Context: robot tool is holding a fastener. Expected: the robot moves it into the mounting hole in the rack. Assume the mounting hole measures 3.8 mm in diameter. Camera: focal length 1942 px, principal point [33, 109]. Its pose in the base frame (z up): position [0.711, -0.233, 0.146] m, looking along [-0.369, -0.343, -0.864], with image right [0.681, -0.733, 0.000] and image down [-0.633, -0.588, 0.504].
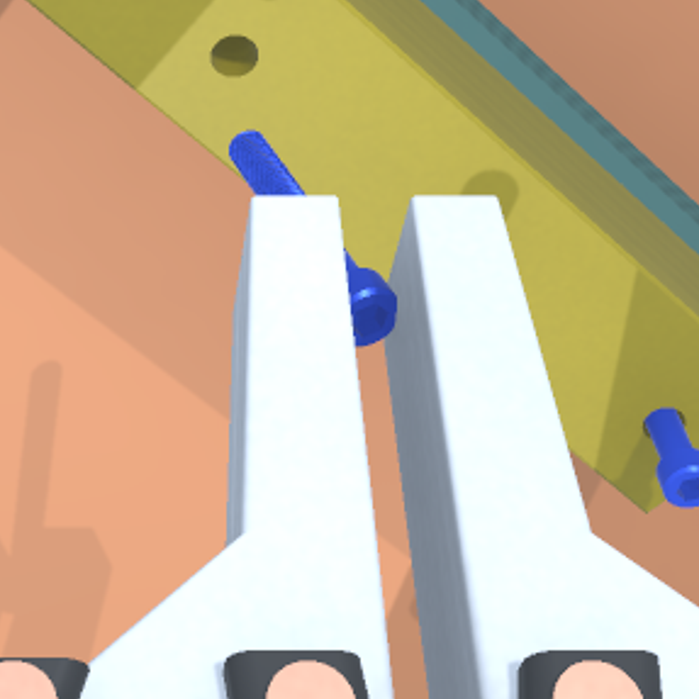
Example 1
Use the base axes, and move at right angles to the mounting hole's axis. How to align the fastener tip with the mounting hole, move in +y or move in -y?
+y
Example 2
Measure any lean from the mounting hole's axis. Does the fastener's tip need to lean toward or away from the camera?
It needs to lean away from the camera.
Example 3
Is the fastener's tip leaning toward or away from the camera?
It's leaning toward the camera.
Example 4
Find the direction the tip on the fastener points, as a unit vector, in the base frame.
[-0.18, 0.20, -0.96]
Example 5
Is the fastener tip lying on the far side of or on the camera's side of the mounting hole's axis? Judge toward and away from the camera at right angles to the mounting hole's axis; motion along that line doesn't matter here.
Far side
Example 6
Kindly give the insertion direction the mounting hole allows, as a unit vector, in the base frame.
[0.00, 0.00, -1.00]
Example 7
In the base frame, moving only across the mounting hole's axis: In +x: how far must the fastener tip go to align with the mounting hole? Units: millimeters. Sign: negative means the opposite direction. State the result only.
1.1
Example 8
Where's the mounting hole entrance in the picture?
[234, 56]
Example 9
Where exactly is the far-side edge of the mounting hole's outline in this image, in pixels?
[238, 76]
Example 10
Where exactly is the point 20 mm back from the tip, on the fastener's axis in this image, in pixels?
[355, 301]
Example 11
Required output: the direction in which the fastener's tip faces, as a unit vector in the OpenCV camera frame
[-0.27, -0.49, 0.83]
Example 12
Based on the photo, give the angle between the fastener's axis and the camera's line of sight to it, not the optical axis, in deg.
38°
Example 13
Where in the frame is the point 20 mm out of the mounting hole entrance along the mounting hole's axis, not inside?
[260, 194]
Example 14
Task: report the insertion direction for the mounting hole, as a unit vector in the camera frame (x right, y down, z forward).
[0.00, -0.50, 0.86]
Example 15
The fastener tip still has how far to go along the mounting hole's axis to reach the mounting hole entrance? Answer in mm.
11.2 mm
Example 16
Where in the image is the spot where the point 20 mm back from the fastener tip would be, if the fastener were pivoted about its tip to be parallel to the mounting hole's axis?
[275, 306]
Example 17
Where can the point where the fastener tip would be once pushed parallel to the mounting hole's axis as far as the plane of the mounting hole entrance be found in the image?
[232, 72]
